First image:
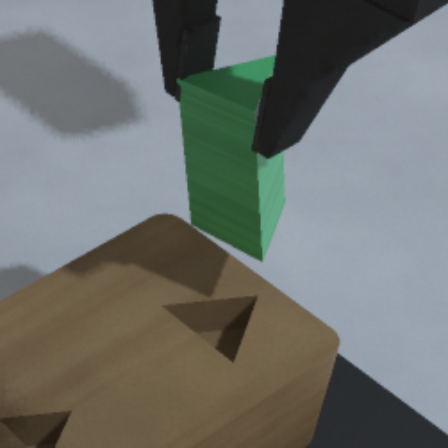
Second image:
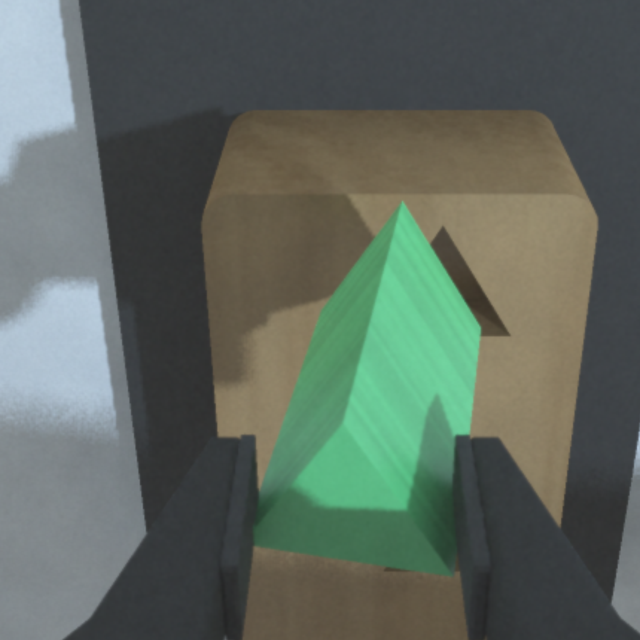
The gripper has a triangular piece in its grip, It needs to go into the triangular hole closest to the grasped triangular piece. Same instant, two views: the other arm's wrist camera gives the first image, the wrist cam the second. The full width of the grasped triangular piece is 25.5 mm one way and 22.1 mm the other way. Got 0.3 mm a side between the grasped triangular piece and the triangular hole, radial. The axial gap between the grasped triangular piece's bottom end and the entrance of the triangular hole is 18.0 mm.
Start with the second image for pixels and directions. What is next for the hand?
Swing the triangular piece's rear end 11.0° to the right and 3.5° toward the viewer, pivoting on its tip. Move the triangular piece 6.0 mm to the right and 16.2 mm away from the viewer. Then slide it straight in.
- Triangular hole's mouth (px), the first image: (217, 320)
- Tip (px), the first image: (246, 229)
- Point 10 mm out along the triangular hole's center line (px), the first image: (222, 293)
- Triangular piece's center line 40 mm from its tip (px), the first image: (237, 98)
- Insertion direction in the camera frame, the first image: [0.04, 0.69, 0.72]
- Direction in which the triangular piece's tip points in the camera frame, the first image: [0.21, 0.74, 0.64]
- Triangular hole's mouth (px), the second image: (439, 300)
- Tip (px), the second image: (400, 281)
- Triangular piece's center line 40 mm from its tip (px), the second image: (353, 483)
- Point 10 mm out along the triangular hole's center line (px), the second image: (444, 333)
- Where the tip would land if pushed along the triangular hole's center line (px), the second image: (396, 225)
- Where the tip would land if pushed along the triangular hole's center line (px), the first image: (236, 279)
